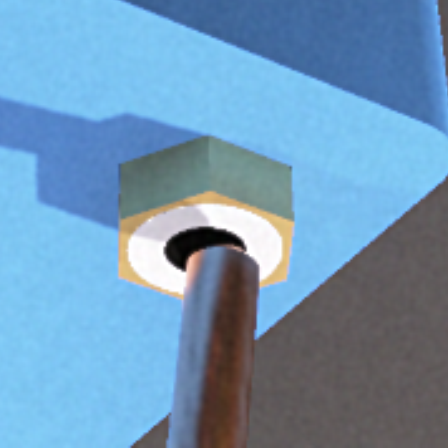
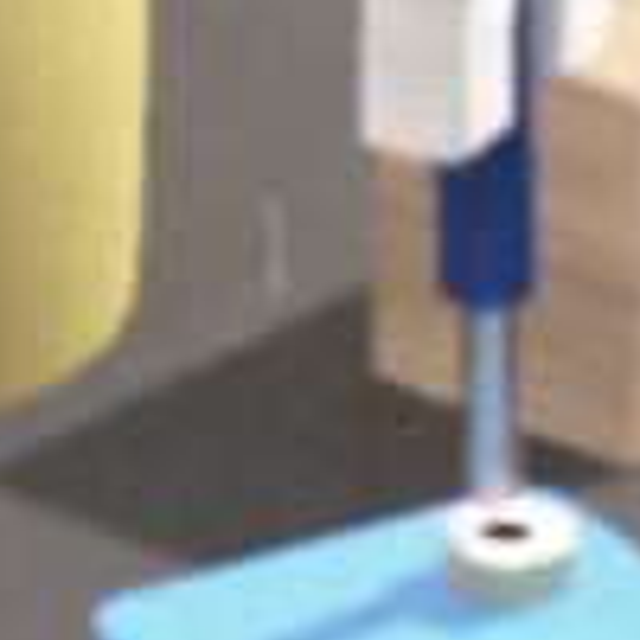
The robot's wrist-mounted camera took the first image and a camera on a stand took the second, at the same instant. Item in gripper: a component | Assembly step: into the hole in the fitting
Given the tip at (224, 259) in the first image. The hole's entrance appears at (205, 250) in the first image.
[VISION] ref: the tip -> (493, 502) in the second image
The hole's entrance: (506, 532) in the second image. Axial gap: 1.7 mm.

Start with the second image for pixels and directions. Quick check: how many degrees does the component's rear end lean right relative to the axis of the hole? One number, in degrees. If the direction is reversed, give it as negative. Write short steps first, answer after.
Tip at (493, 502)
20 mm back along its center line: (487, 261)
If it were straight, that would be at (500, 249)
The difference has a component of 12.7 px left
At about 14.18 px/mm, that's 12.7 / 14.18 = 0.9 mm
Its rear end leans asin(0.9 / 20) = 3° that way, so its tip points right
Answer: -3
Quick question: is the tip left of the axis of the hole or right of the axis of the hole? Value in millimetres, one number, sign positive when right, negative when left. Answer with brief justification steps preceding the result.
Tip at (493, 502), hole at (506, 532)
Gap along the axis ≈ 1.7 mm
Pushed straight in, it lands at (493, 522)
Its miss has a component of 13.6 px left
Scale that way ≈ 13.81 px/mm
Offset = 13.6 / 13.81 = 1.0 mm
Answer: -1.0
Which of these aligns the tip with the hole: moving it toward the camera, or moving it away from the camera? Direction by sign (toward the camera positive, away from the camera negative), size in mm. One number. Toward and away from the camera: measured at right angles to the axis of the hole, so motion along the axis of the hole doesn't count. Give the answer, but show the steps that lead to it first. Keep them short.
The second image: tip at (493, 502), hole at (506, 532)
The first image: tip at (224, 259), hole at (205, 250)
Let g be the gap along the axis, d the offset away from the second image's camera, and s the offset to the right in the second image
s ≈ -1.0 mm
In the second image it looks 2.2 mm out along the axis: 0.89 g + 0.45 d = 2.2
In the first image it looks 1.0 mm across the axis (right is positive): 0.93 d + 0.37 s = 1.0
Solving: g = 1.7 mm, d = 1.5 mm
Answer: 1.5
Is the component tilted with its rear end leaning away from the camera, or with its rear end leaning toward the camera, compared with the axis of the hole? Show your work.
Tip at (493, 502)
20 mm back along its center line: (487, 261)
If it were straight, that would be at (500, 249)
The difference has a component of 11.2 px toward the camera
At about 5.89 px/mm, that's 11.2 / 5.89 = 1.9 mm
Its rear end leans asin(1.9 / 20) = 5° that way, so its tip points away from the camera
Answer: toward
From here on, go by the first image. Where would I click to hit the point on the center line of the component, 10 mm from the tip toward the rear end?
(209, 422)
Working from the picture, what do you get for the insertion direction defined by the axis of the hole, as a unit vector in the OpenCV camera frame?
[-0.01, -0.71, 0.71]
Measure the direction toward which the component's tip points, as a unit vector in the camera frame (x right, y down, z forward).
[0.09, -0.70, 0.71]
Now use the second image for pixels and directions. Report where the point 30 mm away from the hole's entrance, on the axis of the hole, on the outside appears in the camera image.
(516, 148)
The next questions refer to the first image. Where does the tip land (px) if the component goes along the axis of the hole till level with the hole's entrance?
(223, 234)
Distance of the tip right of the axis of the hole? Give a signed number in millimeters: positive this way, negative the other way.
1.0
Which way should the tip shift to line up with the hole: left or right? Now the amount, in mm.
left, 1.0 mm
